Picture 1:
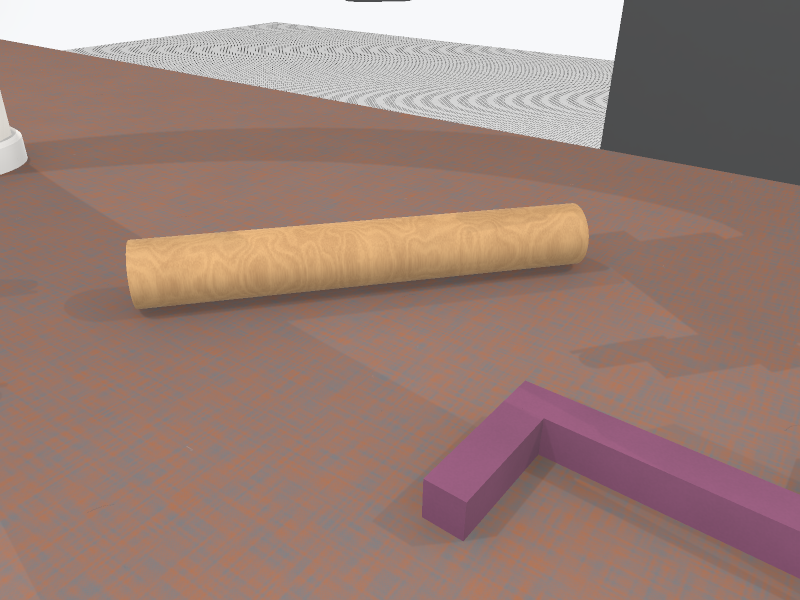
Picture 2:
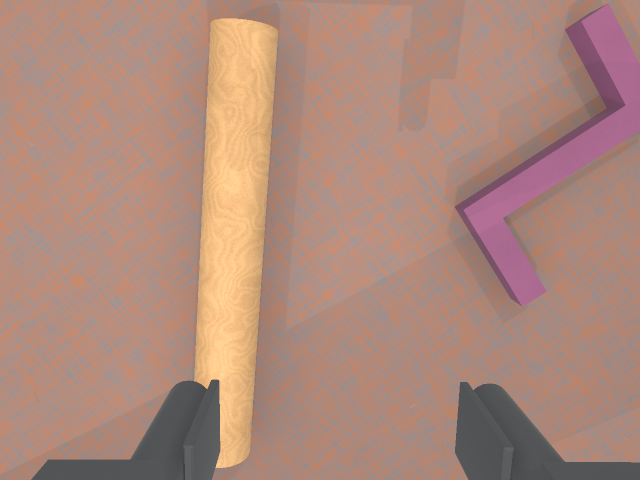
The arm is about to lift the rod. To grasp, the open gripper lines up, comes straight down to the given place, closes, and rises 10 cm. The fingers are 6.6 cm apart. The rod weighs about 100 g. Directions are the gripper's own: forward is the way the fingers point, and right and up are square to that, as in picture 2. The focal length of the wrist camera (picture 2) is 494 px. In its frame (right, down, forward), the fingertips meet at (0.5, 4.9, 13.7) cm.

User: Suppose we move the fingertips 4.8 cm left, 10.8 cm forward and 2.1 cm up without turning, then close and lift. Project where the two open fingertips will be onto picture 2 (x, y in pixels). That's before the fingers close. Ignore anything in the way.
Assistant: (158, 258) and (295, 261)

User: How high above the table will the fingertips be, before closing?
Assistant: 3.0 cm

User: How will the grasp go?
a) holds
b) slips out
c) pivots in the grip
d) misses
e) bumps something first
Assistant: b

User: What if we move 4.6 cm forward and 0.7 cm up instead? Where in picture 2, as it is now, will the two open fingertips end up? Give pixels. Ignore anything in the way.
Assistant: (242, 332) and (421, 334)

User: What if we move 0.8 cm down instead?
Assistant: (220, 441) and (454, 443)

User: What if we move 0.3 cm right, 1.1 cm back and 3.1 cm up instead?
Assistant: (223, 320) and (490, 323)

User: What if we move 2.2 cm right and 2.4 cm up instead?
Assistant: (302, 333) and (544, 336)

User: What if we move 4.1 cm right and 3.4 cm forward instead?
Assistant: (357, 365) and (545, 367)

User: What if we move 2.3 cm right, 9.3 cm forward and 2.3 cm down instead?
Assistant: (305, 359) and (444, 361)

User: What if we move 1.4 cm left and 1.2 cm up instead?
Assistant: (167, 374) and (409, 376)
